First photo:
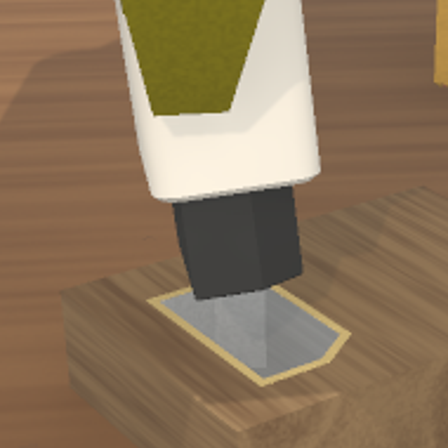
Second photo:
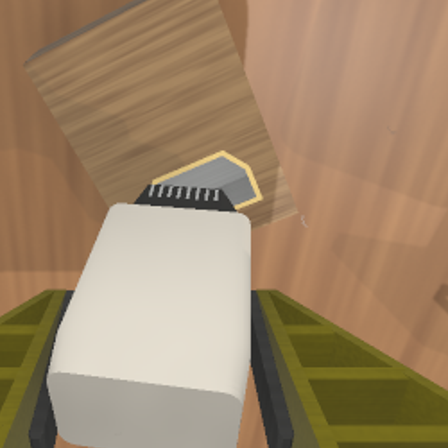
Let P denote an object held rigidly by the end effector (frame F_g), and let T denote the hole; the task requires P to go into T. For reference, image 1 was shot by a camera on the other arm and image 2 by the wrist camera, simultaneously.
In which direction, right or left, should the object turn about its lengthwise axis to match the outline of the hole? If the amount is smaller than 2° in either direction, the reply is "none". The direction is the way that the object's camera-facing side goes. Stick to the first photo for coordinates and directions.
Right
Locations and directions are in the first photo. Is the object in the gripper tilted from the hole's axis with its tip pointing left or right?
Right
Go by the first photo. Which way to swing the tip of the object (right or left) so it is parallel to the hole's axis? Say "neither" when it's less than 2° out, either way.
Left
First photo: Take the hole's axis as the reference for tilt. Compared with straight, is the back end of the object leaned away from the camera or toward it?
Away from the camera
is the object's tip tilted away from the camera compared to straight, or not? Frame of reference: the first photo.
no
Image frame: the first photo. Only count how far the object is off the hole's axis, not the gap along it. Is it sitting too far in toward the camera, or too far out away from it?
Too far out away from it
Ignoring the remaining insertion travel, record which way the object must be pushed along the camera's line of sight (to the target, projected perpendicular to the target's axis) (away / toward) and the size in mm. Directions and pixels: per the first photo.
Toward, 3 mm
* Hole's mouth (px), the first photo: (256, 323)
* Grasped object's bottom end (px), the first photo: (240, 263)
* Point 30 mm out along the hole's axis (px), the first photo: (248, 13)
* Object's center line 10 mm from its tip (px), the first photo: (225, 161)
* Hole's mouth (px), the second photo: (200, 193)
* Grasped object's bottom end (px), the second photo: (184, 210)
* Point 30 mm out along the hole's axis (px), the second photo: (216, 296)
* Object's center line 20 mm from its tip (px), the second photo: (169, 287)
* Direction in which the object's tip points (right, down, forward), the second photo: [0.15, -0.57, 0.81]
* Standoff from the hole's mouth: 5 mm
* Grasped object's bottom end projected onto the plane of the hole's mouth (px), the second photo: (183, 197)
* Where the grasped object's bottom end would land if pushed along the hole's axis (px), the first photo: (241, 309)
